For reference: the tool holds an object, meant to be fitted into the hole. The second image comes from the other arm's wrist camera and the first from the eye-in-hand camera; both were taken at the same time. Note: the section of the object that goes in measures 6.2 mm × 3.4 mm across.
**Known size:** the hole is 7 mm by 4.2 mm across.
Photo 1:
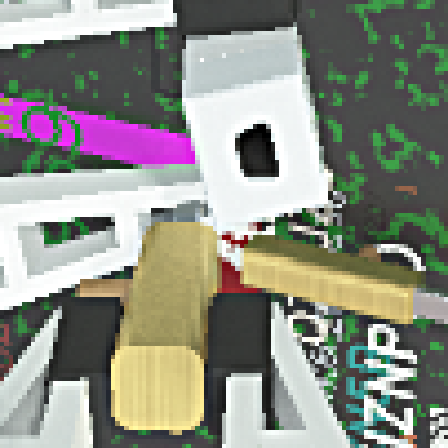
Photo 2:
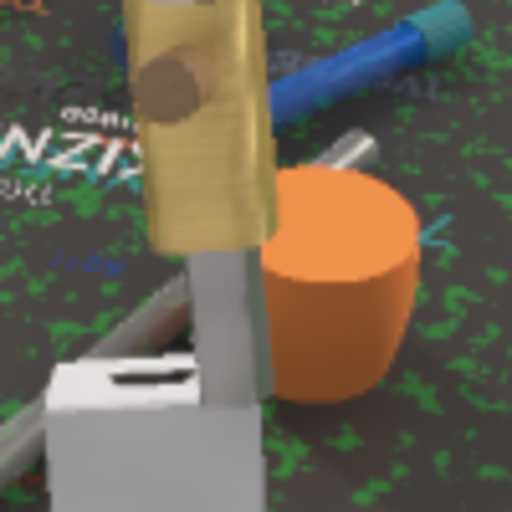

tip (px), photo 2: (233, 399)
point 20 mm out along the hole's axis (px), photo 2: (139, 143)
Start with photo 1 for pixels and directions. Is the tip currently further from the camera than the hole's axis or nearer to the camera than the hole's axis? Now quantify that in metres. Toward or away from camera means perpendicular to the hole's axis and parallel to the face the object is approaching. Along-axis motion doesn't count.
further, 0.009 m
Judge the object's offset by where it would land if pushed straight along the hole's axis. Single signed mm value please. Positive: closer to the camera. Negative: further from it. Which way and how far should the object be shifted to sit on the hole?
9
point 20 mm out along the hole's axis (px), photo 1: (259, 215)
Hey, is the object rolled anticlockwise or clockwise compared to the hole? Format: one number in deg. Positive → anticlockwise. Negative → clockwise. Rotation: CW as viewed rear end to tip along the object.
-14
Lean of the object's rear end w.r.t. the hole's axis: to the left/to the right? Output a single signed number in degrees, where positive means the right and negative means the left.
-3
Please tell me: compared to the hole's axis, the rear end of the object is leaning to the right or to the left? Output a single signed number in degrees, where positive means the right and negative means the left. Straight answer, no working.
-3
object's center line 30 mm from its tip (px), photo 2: (194, 24)
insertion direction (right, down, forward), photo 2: [0.02, 0.92, 0.40]
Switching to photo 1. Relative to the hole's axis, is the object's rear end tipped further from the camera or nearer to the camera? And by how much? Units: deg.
nearer, 3°
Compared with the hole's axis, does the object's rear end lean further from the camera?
no
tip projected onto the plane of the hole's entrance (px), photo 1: (188, 219)
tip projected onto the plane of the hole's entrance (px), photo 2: (234, 406)
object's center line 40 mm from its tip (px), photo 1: (164, 353)
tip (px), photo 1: (188, 221)
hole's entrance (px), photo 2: (152, 378)
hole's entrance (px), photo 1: (256, 153)
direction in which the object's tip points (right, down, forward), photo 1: [-0.03, -0.43, 0.90]
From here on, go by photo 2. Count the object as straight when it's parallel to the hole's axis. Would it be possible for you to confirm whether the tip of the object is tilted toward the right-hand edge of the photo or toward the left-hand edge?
It is tilted toward the right-hand edge.
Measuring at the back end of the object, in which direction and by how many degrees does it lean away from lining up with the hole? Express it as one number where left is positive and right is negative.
+3°
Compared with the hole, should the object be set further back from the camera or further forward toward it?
Further back
